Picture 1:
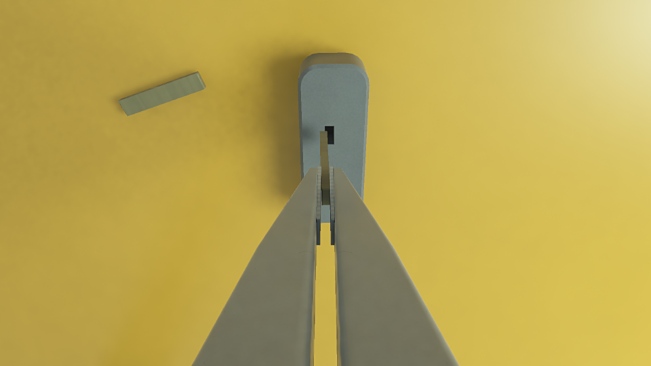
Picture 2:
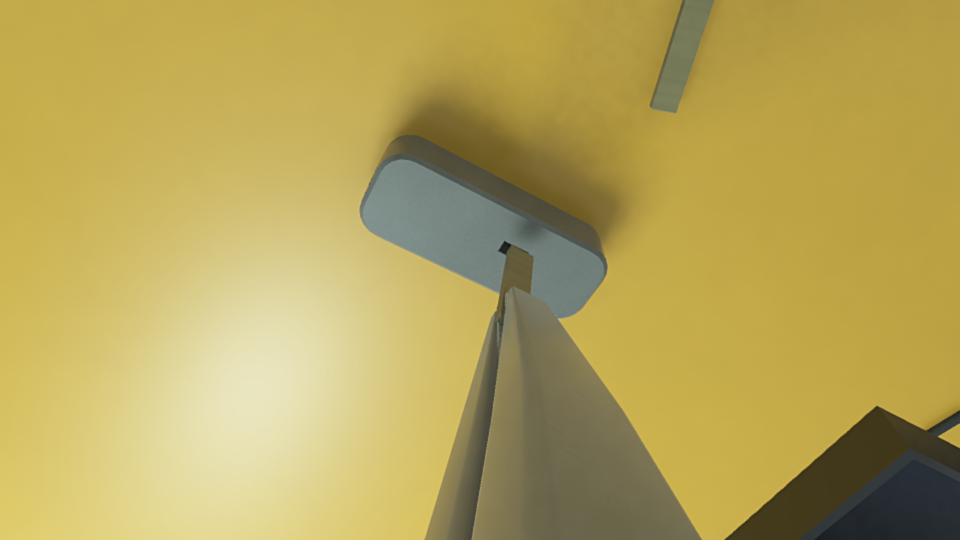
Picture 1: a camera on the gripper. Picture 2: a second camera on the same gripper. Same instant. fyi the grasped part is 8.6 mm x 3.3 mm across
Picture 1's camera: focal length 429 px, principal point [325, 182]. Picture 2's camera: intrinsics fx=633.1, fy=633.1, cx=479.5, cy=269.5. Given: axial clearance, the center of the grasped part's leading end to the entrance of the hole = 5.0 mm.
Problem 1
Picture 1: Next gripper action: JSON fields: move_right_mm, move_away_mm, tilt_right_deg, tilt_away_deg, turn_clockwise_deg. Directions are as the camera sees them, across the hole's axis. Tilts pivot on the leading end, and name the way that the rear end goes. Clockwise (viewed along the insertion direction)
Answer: {"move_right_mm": 2.9, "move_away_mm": 0.9, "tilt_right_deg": 0, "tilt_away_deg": -6, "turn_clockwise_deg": 0}
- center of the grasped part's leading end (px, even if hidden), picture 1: [323, 138]
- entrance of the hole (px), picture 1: [329, 135]
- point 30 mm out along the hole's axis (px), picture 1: [331, 165]
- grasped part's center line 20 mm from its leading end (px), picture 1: [324, 162]
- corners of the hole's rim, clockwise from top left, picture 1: [324, 126], [334, 126], [333, 144], [324, 144]
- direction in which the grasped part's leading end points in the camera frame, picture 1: [-0.03, -0.61, 0.79]
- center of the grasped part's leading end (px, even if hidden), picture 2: [520, 253]
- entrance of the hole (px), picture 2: [513, 252]
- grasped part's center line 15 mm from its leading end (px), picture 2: [517, 274]
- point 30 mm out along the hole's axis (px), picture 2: [516, 299]
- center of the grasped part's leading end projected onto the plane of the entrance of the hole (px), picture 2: [519, 246]
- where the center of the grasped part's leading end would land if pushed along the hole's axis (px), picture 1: [323, 133]
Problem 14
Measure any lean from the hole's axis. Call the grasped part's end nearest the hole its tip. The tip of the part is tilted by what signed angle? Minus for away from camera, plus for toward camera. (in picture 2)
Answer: -3°
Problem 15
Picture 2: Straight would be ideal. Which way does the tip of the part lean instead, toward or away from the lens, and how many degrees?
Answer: Away from the lens, 3°
